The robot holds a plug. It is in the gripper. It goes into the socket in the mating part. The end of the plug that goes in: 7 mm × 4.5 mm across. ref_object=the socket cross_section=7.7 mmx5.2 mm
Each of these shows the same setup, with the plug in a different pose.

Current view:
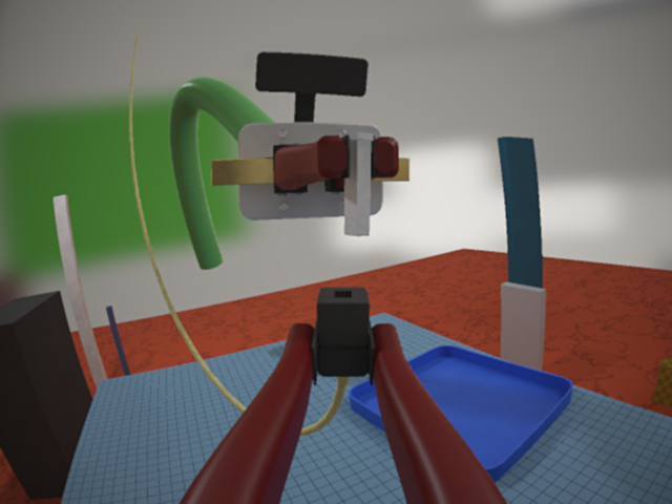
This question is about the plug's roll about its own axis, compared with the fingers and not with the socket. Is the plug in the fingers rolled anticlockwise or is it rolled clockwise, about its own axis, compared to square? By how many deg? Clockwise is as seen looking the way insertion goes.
anticlockwise, 18°
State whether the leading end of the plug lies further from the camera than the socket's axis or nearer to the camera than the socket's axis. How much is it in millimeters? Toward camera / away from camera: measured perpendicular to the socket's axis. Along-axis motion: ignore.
further, 1.4 mm
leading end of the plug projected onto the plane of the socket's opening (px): (356, 293)
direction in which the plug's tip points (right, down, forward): [-0.01, 1.00, 0.09]

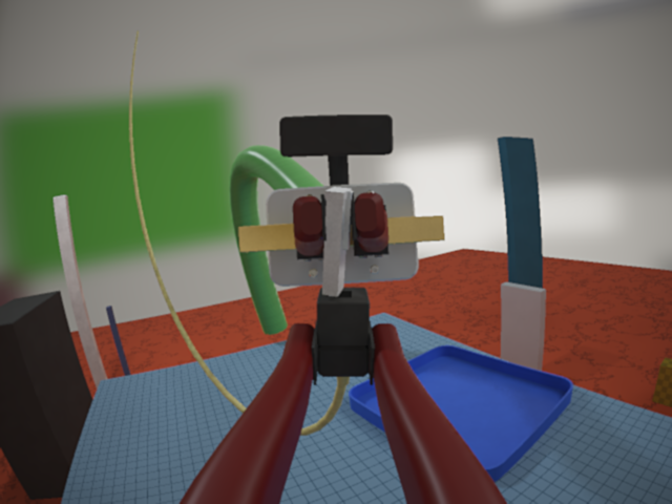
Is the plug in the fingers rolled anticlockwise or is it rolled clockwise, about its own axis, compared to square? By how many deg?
clockwise, 15°
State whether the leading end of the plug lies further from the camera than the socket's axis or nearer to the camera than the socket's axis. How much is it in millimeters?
nearer, 2.2 mm
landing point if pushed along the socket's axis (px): (333, 296)
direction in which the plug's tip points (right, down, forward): [-0.06, 0.96, 0.29]

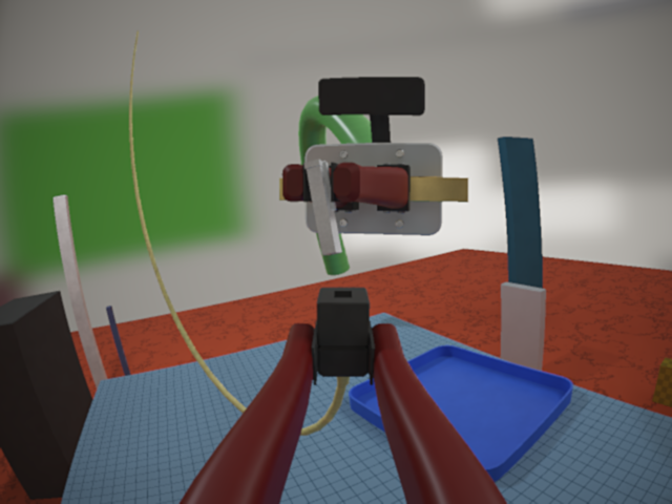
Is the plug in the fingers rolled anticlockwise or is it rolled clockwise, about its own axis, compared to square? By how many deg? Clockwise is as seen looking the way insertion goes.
clockwise, 1°
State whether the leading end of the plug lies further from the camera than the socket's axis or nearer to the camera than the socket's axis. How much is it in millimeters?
further, 7.8 mm
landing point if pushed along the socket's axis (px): (332, 287)
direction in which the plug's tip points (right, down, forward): [0.18, 0.98, -0.06]

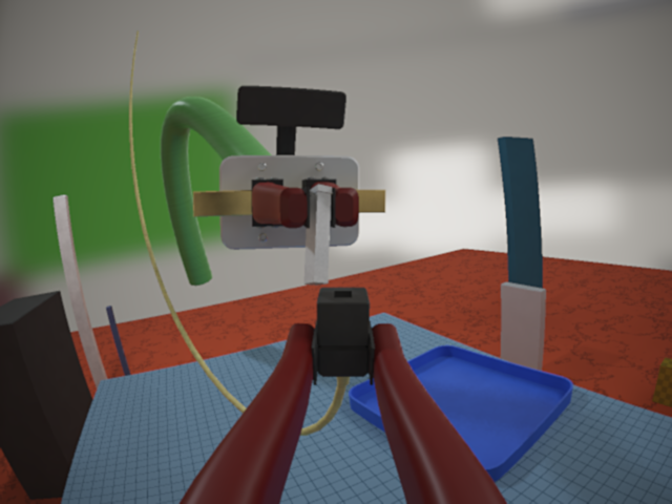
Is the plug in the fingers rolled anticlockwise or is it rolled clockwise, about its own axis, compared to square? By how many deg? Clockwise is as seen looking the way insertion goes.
anticlockwise, 18°
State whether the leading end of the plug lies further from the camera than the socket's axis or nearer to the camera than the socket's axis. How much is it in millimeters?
further, 0.9 mm
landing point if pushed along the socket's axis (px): (315, 293)
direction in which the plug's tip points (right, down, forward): [-0.02, 0.98, -0.20]

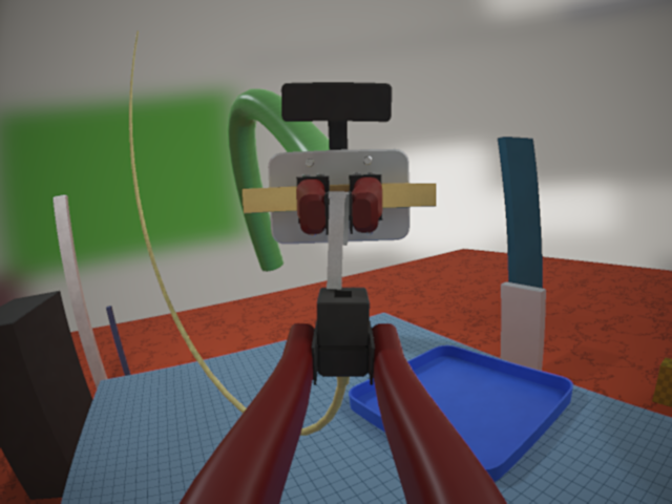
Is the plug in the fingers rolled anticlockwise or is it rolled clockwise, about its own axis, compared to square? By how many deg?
0°
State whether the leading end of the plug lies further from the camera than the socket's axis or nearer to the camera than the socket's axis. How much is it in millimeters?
further, 6.4 mm
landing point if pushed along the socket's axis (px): (334, 288)
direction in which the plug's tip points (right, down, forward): [-0.04, 1.00, 0.08]
